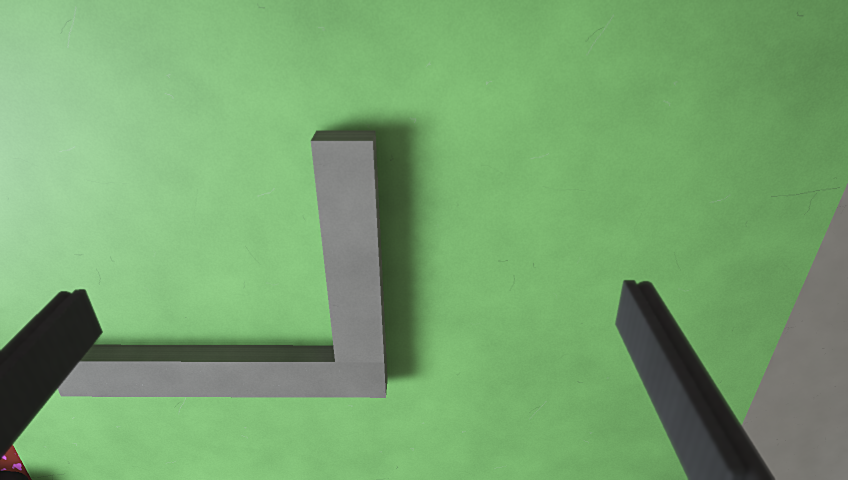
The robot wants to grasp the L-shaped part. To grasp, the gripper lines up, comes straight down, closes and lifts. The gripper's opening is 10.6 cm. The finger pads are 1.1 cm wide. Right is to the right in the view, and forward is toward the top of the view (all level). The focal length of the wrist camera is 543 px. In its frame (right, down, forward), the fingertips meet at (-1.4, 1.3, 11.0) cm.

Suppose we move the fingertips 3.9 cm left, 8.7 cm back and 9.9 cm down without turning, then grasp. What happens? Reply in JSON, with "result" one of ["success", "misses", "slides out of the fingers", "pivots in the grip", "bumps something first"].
{"result": "misses"}

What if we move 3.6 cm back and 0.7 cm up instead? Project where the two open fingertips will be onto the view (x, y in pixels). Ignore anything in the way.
(126, 458) and (599, 453)
